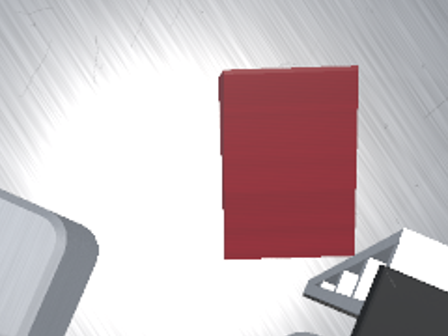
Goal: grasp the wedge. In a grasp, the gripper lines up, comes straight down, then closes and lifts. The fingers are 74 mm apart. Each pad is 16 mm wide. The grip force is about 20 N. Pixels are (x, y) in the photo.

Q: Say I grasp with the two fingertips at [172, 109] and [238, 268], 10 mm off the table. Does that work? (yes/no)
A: no
